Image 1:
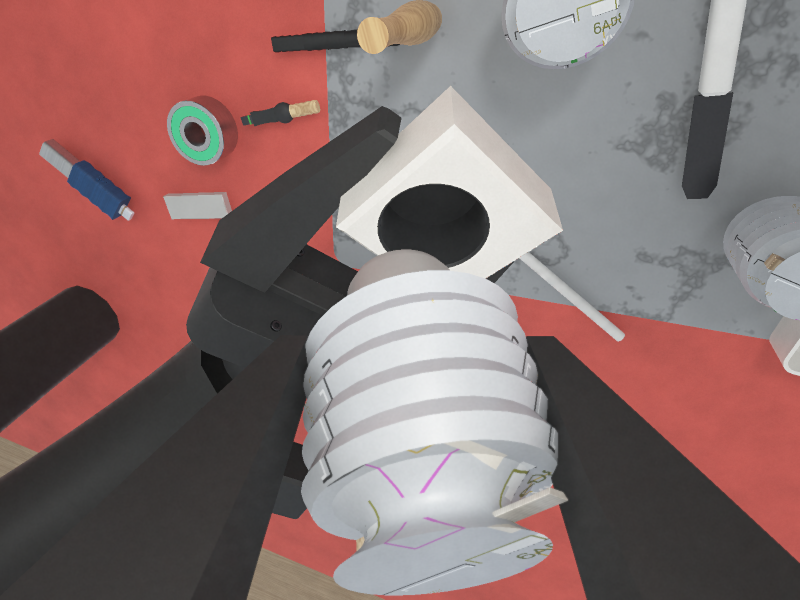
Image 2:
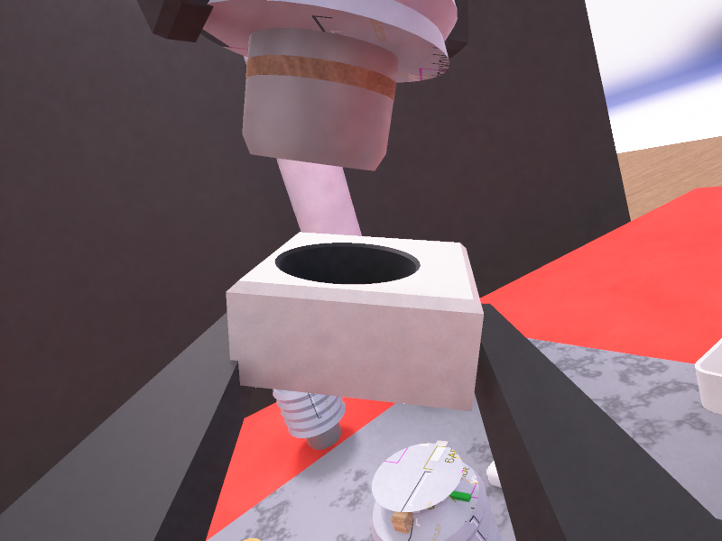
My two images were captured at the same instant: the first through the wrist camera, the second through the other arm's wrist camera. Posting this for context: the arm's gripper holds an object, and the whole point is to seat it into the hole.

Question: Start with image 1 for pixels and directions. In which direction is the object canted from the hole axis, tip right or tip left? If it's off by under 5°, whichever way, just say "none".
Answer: Left
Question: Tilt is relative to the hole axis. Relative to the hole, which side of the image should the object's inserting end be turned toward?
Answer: Right
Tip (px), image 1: (400, 284)
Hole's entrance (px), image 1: (433, 230)
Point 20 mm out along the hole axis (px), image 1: (434, 275)
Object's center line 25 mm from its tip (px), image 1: (411, 355)
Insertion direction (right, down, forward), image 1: [0.02, -0.75, 0.66]
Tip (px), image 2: (313, 162)
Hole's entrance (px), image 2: (348, 260)
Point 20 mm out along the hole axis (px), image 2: (349, 178)
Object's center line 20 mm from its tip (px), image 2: (324, 65)
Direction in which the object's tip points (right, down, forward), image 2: [-0.13, 0.97, 0.22]
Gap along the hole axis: 24 mm
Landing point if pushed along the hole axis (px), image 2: (313, 266)
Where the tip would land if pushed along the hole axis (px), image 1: (402, 230)
